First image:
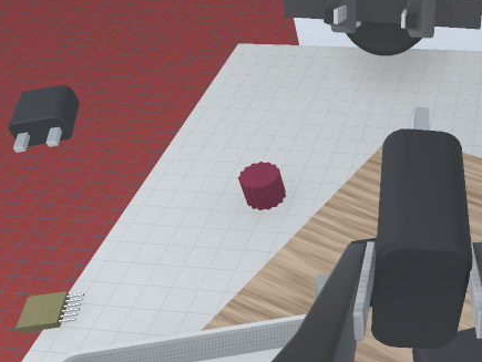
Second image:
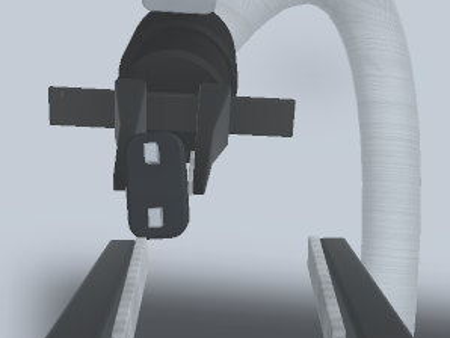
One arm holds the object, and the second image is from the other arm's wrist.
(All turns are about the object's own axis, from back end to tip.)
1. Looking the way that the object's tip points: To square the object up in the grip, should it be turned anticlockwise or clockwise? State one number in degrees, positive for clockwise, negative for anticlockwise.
-6
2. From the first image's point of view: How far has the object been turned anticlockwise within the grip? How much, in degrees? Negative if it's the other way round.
-6
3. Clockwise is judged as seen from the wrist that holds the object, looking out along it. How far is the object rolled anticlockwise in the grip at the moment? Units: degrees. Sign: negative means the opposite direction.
-6
